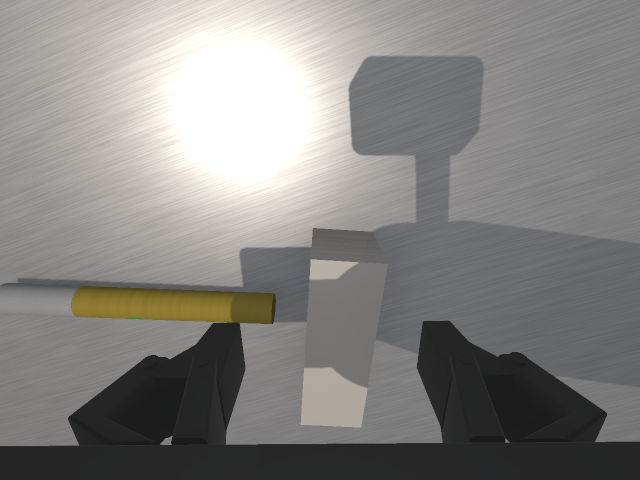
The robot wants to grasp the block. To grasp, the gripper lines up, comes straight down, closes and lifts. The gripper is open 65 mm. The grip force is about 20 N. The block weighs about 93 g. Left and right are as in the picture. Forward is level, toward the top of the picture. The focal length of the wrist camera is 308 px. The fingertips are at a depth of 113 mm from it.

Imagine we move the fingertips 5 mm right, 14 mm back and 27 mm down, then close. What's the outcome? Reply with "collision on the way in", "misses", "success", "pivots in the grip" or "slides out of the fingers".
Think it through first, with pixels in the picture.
Open fingertips: [271, 331] and [410, 330]
Their height above the table: 28 mm
Way in: clear.
The fingers overlap it by 9 mm from their tips.
Width at the pads: 31 mm
Once gripped, the pads press on it head-on.
Weight: about 93 g
Center of mass: [336, 327], 6 mm horizontally from the middle of where it's gripped
The pads can hold that.
Answer: success
